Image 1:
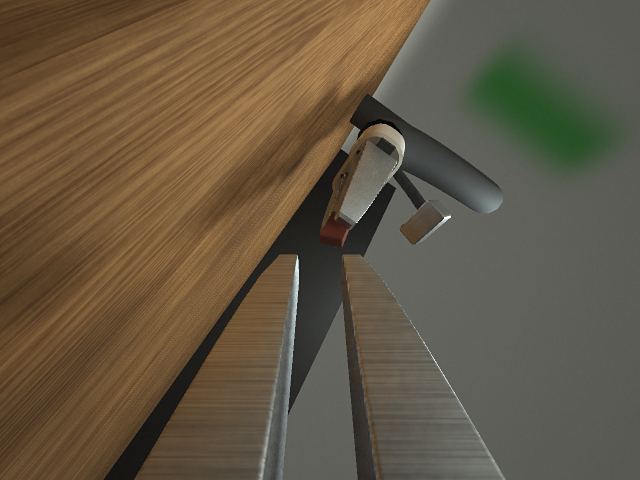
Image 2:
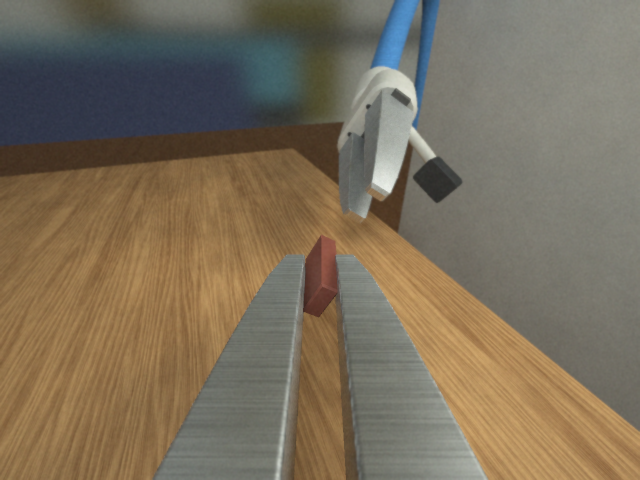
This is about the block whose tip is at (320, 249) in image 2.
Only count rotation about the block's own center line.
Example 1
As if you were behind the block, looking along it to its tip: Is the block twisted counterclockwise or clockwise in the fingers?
Clockwise
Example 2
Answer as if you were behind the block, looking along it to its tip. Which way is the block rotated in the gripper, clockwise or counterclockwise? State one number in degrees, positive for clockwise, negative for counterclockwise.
+28
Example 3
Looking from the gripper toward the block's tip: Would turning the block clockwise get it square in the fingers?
No
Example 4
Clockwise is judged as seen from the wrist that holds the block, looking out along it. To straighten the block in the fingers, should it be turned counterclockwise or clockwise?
Counterclockwise
